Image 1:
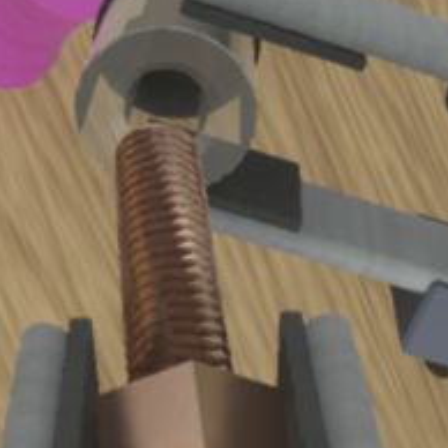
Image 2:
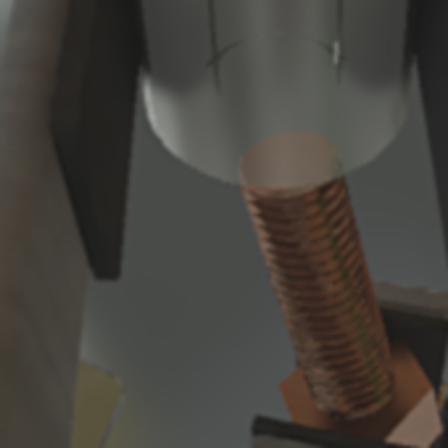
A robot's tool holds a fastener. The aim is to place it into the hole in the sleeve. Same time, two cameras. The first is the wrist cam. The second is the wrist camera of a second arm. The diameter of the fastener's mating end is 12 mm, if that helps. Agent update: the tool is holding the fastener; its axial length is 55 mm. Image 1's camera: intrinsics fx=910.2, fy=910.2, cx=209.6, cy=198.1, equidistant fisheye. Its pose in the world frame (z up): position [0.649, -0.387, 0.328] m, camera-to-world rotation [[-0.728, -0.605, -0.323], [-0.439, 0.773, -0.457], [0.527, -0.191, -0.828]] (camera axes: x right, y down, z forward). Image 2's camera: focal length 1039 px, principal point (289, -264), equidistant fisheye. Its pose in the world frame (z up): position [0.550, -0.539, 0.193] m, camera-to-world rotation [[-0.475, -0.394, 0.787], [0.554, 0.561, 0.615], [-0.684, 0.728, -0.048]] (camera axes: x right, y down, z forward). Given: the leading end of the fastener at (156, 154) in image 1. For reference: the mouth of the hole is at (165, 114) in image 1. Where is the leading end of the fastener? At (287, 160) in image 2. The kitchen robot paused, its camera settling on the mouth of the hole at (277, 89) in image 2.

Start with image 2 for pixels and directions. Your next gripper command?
Tilt the fastener's tail end 11° left and 11° away from the camera, pivoting on its tip. Shift the fastener 0.8 mm left. Then guide it straight in.
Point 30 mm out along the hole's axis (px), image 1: (149, 216)
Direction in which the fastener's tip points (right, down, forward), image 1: [-0.11, -0.68, 0.72]
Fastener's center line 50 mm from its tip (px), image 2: (362, 415)
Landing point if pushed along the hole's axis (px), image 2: (285, 87)
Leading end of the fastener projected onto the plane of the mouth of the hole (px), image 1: (162, 118)
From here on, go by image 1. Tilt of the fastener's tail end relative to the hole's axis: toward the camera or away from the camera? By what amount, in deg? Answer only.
Away, 13°
